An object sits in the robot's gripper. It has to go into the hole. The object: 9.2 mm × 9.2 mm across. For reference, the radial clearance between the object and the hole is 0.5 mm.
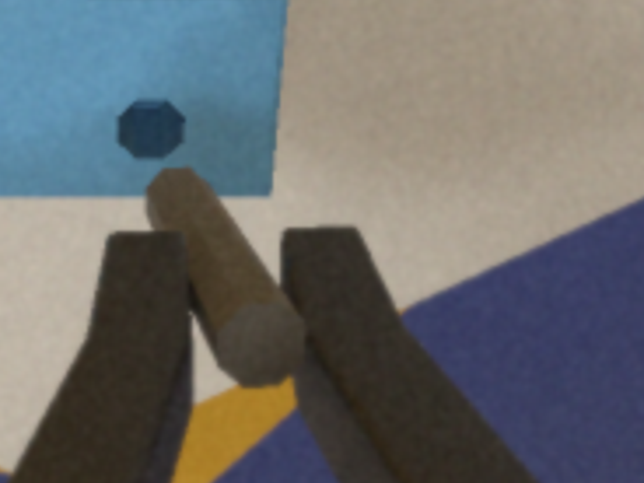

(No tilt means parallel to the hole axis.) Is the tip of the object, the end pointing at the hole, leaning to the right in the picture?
No
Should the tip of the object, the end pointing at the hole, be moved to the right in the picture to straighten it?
Yes
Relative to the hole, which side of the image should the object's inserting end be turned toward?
Right
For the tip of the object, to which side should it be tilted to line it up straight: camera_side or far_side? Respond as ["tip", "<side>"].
["tip", "camera_side"]
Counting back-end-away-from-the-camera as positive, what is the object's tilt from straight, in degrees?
-15 degrees
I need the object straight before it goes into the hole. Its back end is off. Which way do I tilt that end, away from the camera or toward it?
Away from the camera.
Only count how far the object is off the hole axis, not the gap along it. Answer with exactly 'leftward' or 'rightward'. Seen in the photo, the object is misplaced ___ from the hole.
rightward
